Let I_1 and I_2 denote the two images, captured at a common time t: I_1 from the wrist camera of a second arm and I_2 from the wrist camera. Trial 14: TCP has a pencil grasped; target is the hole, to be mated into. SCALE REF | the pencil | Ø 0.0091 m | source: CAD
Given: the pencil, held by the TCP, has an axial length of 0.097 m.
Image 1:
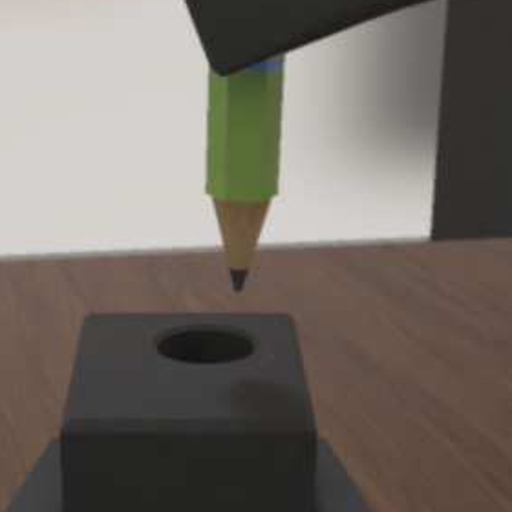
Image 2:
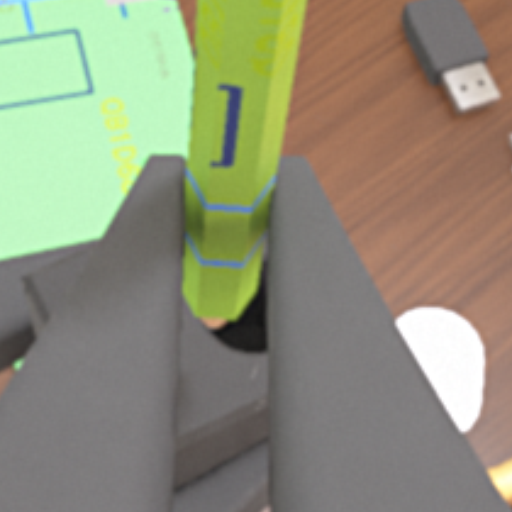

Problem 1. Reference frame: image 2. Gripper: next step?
Swing the pencil's rear end 3° left, pivoting on its leading end. Move the pencil 5 mm right and 7 mm to the far side. Then guide it straight in.
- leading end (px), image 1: (238, 290)
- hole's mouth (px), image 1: (205, 343)
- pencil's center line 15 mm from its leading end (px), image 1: (242, 172)
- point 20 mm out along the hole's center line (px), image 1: (206, 199)
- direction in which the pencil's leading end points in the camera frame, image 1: [-0.02, 0.91, 0.41]
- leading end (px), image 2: (212, 326)
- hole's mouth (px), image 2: (253, 304)
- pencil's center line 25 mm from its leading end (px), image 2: (222, 242)
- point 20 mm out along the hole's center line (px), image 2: (257, 241)
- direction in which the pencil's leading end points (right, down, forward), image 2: [-0.05, 0.43, 0.90]
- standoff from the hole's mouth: 10 mm
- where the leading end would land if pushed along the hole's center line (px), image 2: (212, 355)
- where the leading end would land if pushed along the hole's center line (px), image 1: (236, 365)

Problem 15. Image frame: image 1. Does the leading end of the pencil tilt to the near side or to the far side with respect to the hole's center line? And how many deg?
2° to the near side
